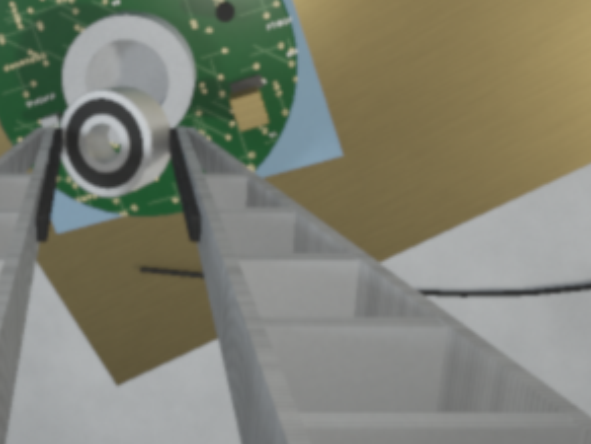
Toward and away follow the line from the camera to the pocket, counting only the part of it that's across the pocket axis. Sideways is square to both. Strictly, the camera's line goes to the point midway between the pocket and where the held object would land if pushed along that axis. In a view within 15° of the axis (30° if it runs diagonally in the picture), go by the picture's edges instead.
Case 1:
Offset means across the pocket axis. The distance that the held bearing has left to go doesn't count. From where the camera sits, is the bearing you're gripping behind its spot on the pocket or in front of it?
Behind
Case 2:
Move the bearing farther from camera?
No
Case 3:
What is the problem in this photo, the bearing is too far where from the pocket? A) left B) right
B
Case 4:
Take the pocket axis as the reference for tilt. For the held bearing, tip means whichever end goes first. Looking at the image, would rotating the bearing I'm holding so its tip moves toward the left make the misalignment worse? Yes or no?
No
